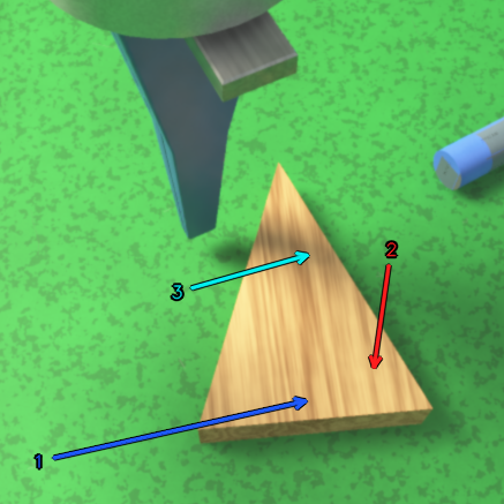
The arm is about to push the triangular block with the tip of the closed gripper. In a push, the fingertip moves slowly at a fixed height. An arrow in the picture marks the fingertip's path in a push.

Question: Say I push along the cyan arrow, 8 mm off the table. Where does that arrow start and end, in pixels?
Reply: From [192, 288] to [307, 255]

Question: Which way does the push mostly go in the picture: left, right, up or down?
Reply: right

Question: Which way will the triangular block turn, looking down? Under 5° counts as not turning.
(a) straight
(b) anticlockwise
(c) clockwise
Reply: c
